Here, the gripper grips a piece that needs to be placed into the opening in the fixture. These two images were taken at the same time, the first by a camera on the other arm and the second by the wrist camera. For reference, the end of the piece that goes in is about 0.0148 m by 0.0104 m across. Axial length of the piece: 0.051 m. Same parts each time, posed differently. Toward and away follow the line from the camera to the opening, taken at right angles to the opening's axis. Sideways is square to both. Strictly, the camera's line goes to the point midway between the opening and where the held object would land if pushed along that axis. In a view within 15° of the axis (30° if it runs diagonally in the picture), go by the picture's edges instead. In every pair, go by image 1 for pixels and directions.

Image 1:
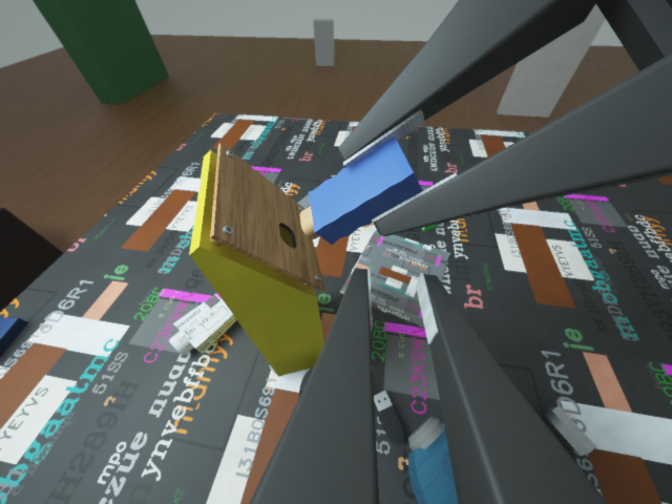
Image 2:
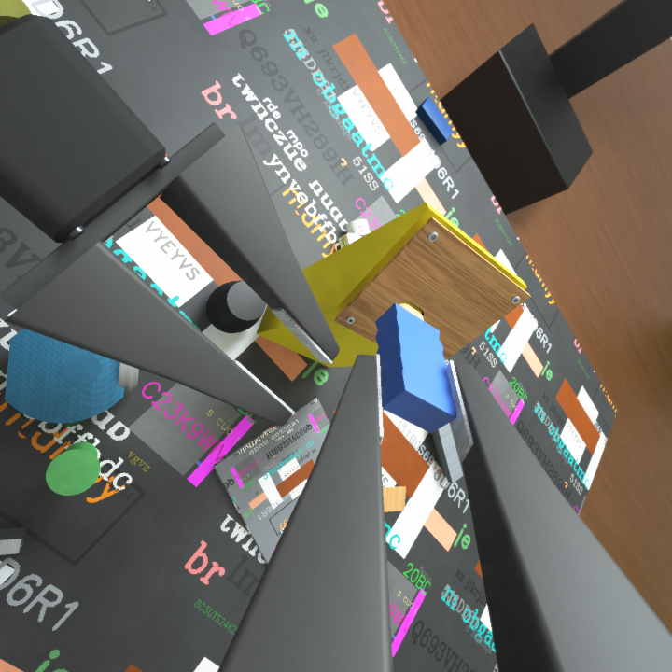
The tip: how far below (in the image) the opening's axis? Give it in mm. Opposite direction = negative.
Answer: 2.2

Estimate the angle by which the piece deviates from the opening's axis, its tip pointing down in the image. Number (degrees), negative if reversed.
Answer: -5

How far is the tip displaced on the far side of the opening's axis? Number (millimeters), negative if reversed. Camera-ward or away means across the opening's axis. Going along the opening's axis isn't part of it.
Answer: -16.4

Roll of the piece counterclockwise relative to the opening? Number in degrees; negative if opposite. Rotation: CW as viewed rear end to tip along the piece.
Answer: 2

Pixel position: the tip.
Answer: (307, 225)

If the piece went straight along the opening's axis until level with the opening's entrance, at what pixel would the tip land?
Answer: (278, 247)

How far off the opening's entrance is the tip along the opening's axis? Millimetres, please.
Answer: 19.0 mm

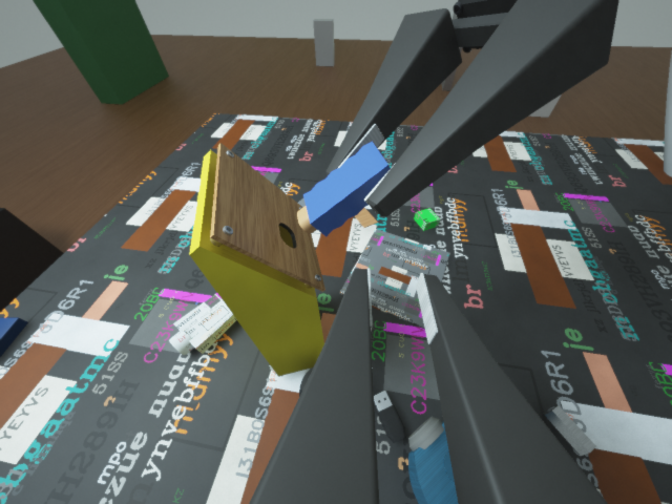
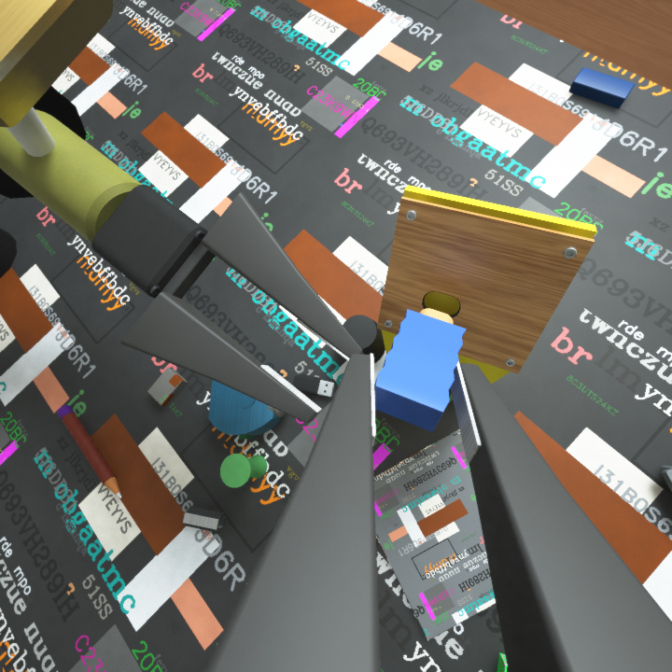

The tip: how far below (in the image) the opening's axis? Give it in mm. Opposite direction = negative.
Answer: 0.1

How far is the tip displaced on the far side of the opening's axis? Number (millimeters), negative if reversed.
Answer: 0.1

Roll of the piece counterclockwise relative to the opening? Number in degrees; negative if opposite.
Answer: -3

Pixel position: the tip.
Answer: (304, 223)

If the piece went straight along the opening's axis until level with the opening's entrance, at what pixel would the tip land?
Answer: (288, 235)

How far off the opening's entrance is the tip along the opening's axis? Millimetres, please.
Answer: 11.9 mm
